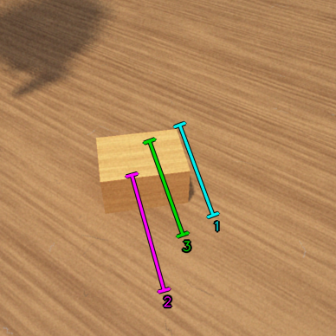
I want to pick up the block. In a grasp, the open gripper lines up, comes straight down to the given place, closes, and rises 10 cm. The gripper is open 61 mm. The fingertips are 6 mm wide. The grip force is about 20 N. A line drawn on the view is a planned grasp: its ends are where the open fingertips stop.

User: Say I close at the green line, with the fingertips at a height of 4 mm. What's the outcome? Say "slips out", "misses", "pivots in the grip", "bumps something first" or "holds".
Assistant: holds
